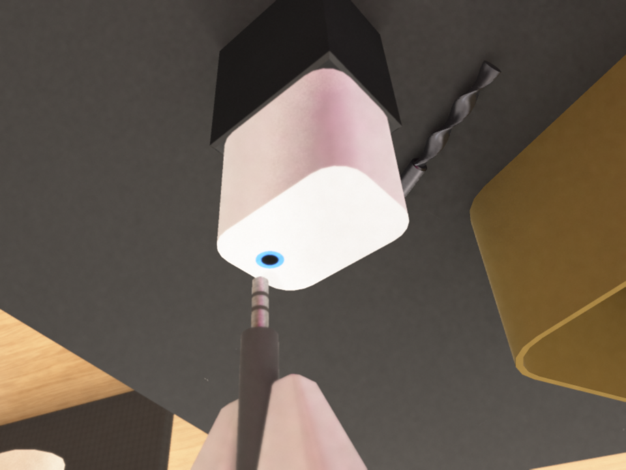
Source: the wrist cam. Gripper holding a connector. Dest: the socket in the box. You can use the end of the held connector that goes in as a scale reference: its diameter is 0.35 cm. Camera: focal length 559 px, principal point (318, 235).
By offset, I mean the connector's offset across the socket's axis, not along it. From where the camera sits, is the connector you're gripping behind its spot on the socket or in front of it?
In front

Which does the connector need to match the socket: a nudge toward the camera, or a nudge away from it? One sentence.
It needs a nudge away from the camera.

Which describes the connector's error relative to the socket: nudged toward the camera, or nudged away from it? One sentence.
It's nudged toward the camera.

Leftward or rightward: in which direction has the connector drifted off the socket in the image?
Leftward
